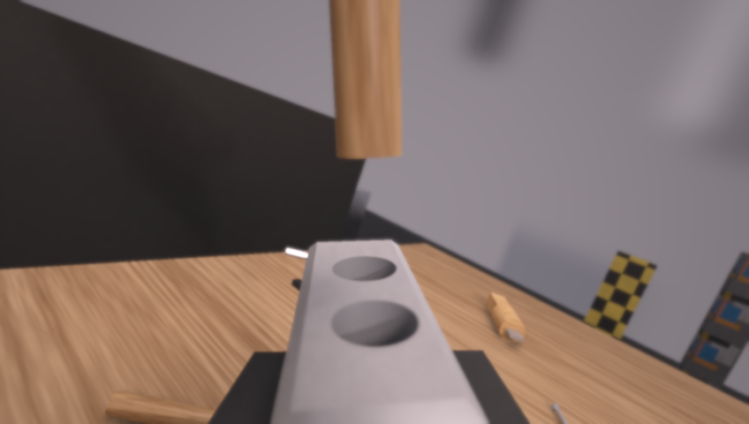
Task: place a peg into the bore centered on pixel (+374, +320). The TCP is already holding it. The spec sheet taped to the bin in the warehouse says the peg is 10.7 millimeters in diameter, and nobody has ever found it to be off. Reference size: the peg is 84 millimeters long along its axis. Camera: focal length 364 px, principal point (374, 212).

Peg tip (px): (369, 155)
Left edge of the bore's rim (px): (331, 321)
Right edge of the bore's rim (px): (418, 320)
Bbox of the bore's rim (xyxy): [331, 300, 418, 347]
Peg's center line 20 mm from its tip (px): (365, 23)
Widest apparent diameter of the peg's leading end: 65 px
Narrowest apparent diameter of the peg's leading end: 5 px
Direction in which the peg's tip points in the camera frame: [0.03, 0.97, 0.22]
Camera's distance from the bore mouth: 5.7 cm
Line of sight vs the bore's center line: 59.6°
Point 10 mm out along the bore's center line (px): (375, 257)
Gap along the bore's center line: 23.4 mm
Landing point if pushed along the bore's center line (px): (369, 286)
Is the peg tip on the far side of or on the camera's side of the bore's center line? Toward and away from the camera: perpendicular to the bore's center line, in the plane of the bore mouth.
Far side
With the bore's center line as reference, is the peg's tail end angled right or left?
Left
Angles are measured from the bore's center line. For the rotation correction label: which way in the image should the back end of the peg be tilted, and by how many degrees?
Right, 1.8°
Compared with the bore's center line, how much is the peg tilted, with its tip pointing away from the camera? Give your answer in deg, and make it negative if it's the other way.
-0.9
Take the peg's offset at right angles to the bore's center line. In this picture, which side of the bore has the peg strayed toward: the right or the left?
It has strayed toward the left.
